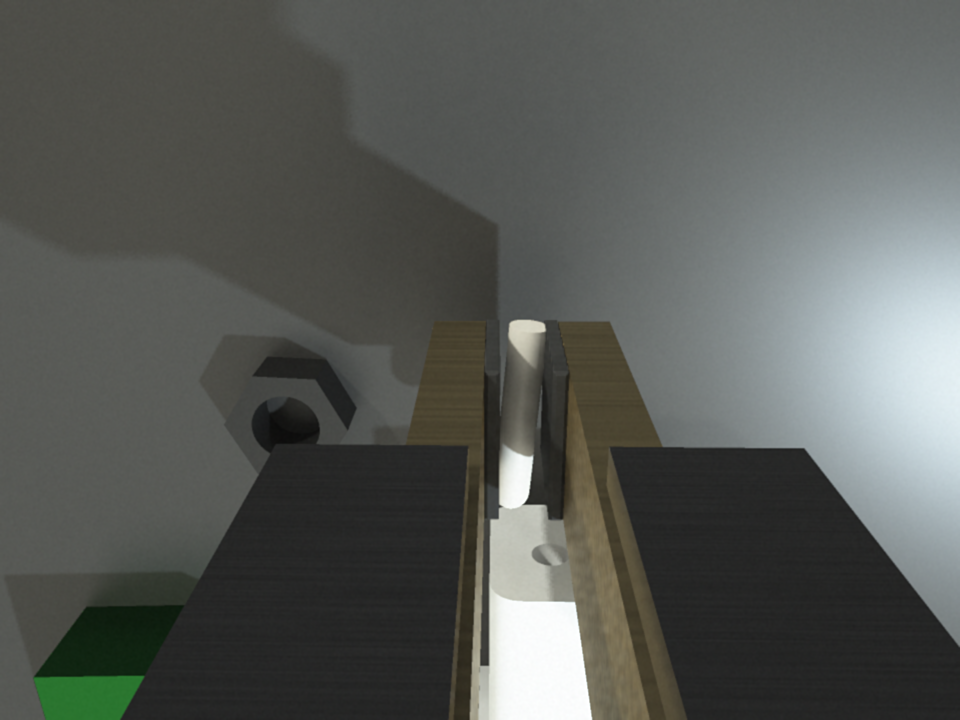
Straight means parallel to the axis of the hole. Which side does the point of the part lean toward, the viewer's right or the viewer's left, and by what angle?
The viewer's left, 5°
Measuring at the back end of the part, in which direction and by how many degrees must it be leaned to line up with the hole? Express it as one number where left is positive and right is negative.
+5°
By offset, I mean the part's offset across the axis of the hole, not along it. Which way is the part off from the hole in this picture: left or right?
left
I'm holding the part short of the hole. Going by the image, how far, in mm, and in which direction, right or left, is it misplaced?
7.1 mm, left
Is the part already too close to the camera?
Yes
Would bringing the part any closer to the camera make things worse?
Yes
